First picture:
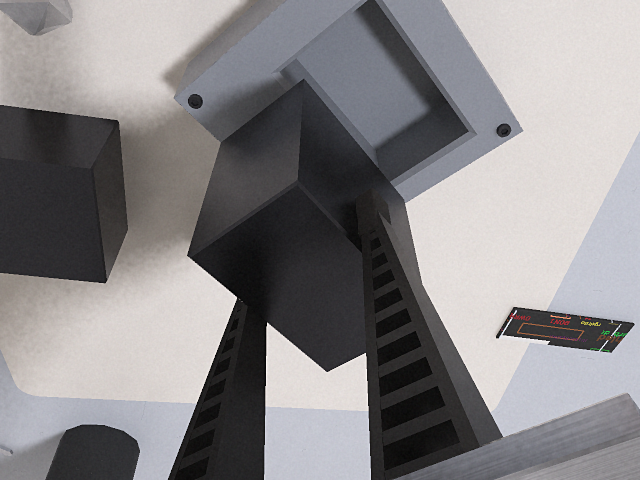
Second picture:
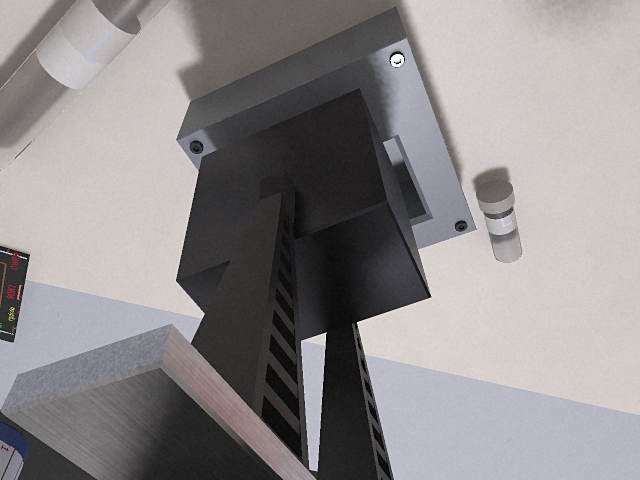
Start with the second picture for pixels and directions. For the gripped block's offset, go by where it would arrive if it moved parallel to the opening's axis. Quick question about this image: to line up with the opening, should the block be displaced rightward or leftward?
It should be displaced rightward.
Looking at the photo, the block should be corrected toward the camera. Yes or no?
No
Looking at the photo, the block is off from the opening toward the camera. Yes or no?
Yes
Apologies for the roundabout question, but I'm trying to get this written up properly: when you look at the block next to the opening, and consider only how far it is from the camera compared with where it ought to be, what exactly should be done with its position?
Move it farther from the camera
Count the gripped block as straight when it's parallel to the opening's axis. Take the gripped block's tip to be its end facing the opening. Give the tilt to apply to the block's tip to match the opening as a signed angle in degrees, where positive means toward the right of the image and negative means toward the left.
+2°
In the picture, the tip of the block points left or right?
left
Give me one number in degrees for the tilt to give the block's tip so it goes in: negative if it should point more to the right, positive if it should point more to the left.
-2°
